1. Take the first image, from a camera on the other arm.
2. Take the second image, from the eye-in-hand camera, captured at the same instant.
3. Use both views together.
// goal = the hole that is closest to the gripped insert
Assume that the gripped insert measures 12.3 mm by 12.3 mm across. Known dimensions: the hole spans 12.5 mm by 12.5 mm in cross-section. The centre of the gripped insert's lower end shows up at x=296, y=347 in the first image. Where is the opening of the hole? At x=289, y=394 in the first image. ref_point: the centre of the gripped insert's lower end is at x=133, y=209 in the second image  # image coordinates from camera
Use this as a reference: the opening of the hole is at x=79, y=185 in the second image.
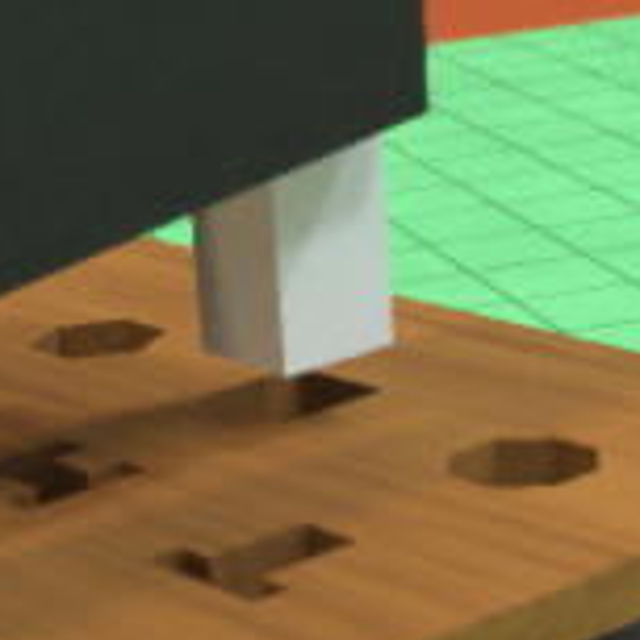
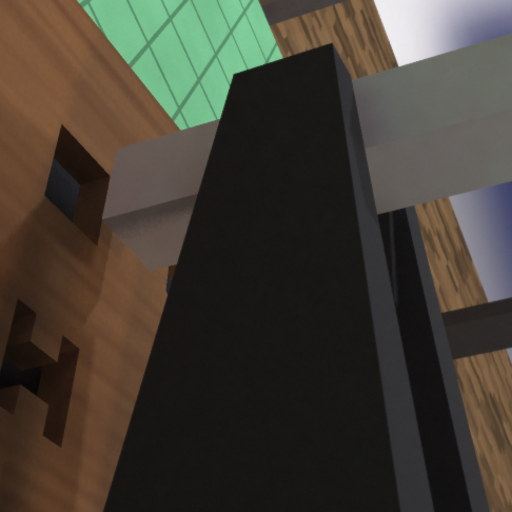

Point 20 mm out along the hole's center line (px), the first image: x=276, y=184
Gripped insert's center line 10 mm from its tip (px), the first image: x=289, y=240
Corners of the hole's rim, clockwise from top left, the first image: x=196, y=398, x=297, y=366, x=384, y=390, x=281, y=424
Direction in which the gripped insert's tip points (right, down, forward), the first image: [0.10, 0.90, 0.43]
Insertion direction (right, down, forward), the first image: [0.10, 0.90, 0.42]
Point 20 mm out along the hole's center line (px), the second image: x=207, y=147
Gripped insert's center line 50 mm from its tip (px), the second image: x=484, y=114
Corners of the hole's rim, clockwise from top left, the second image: x=61, y=123, x=110, y=176, x=97, y=246, x=44, y=195
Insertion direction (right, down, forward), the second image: [-0.92, 0.27, 0.28]
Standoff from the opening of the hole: 6.1 mm
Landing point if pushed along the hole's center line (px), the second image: x=95, y=220
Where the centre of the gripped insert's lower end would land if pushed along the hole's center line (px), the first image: x=300, y=411
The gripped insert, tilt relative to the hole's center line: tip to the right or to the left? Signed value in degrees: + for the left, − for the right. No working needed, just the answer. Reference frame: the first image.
0
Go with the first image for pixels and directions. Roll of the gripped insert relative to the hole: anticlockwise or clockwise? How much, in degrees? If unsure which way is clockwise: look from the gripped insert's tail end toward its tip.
Clockwise, 2°
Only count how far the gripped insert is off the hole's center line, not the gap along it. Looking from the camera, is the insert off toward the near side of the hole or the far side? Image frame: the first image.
Near side
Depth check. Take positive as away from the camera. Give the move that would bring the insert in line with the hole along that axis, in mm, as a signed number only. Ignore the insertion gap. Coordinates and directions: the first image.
+5.5
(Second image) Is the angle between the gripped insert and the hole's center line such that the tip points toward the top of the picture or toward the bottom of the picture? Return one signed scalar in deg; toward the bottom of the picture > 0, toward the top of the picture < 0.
0
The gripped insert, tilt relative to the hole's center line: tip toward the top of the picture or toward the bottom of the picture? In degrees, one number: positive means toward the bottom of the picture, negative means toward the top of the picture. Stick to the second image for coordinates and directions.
0
